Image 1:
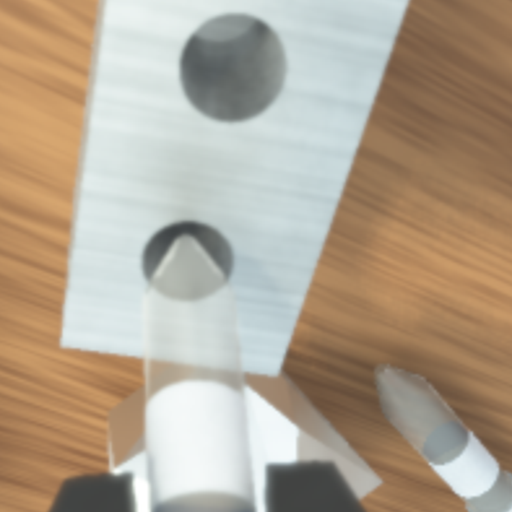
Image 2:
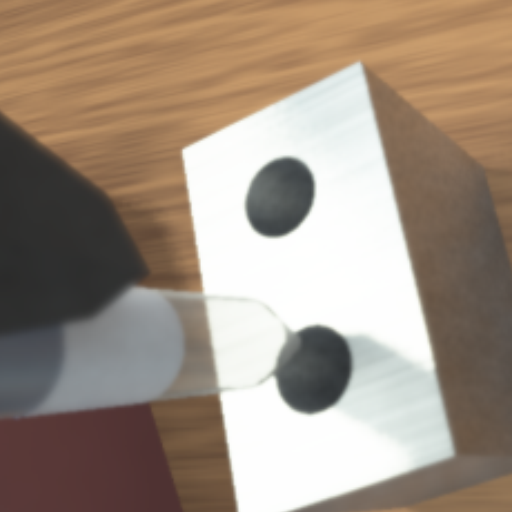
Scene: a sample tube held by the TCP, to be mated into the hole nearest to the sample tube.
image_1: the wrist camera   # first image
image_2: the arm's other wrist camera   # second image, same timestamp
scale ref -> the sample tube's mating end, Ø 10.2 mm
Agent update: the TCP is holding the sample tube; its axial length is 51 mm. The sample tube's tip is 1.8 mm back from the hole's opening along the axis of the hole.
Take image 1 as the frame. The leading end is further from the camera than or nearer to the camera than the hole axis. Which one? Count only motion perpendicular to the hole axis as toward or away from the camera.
nearer
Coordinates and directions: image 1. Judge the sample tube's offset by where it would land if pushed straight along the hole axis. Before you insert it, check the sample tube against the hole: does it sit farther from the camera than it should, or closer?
Closer
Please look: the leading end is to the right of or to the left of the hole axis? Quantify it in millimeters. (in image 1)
left, 0.1 mm
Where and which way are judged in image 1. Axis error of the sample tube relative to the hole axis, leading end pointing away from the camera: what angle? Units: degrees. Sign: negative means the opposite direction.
-10
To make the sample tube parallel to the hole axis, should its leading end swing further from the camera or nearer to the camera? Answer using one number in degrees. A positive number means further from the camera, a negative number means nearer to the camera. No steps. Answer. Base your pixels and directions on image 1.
10
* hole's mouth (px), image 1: (187, 262)
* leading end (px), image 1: (185, 243)
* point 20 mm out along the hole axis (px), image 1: (195, 367)
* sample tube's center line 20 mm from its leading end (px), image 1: (193, 374)
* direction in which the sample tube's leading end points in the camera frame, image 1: [-0.06, -0.83, 0.56]
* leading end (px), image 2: (290, 342)
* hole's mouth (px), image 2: (312, 369)
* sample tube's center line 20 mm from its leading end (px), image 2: (175, 344)
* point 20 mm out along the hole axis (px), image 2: (189, 346)
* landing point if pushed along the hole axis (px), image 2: (300, 344)
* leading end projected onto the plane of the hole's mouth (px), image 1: (185, 235)
